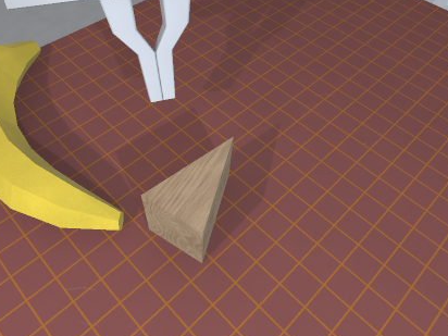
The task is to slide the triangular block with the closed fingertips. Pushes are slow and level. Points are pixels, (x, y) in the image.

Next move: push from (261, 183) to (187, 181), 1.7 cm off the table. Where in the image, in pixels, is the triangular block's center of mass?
(194, 204)

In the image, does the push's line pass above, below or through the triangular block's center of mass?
Above it

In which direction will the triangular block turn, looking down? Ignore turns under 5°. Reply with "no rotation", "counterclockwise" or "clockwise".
counterclockwise
